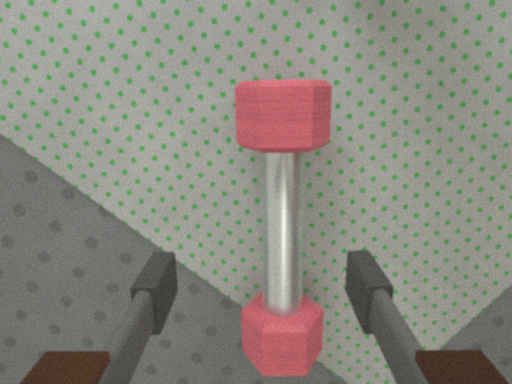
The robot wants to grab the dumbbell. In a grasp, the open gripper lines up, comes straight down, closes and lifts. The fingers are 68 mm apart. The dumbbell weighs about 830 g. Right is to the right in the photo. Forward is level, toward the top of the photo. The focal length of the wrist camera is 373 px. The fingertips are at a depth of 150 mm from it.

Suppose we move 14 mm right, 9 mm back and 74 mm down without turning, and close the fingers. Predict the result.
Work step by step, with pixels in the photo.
Open fingertips: [228, 228] and [341, 227]
Their height above the table: 19 mm
Way in: clear.
The fingers overlap it by 15 mm from their tips.
Width at the pads: 23 mm
Once gripped, the pads press on it head-on.
Weight: about 830 g
Center of mass: [282, 231], 1 mm horizontally from the middle of where it's gripped
The pads can hold that.
Answer: It's held firmly, and lifts cleanly.

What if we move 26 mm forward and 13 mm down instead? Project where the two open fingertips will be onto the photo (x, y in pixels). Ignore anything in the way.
[179, 201] and [342, 200]

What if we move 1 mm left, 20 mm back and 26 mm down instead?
[189, 284] and [329, 284]

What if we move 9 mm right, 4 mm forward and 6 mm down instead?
[201, 257] and [365, 256]

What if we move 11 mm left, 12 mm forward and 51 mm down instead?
[176, 205] and [305, 204]
